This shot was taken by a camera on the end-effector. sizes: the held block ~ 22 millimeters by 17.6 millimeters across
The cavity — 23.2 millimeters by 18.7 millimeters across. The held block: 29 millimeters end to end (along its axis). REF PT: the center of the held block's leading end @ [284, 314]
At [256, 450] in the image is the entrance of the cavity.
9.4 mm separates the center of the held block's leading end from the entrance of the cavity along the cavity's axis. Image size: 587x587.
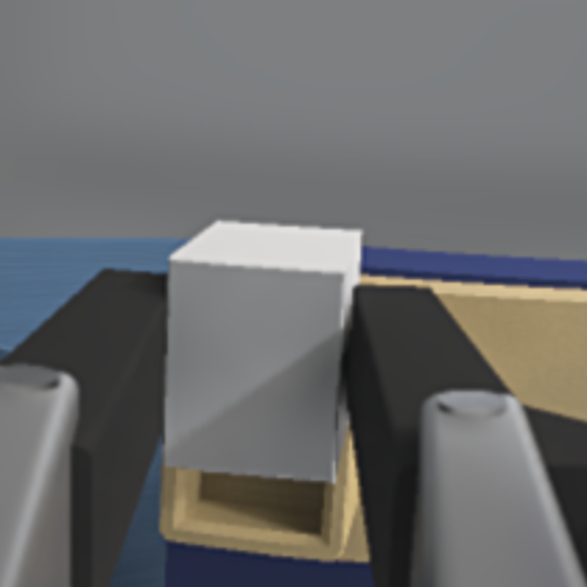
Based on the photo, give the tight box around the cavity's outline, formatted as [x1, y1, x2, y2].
[182, 359, 333, 539]
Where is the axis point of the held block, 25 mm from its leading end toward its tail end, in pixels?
[256, 363]
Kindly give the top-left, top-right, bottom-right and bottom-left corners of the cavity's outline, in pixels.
[192, 359], [333, 374], [320, 539], [182, 521]
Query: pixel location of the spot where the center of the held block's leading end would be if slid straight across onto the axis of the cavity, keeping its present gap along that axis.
[243, 470]
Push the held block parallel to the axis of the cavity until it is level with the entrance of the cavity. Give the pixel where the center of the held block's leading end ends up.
[295, 303]
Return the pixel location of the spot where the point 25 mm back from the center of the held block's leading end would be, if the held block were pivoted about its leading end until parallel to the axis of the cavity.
[249, 351]
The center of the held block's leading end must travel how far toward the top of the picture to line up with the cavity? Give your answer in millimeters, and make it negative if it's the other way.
-20.4
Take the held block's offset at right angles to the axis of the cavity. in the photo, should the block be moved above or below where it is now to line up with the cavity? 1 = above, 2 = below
2
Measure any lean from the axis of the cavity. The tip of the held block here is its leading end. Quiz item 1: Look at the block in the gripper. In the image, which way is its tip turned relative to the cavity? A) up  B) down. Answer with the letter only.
A
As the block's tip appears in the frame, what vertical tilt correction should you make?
Tip tilted down
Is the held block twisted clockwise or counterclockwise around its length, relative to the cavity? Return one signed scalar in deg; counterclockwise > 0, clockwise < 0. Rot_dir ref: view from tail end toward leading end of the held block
1
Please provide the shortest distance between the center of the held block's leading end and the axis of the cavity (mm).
21.1 mm
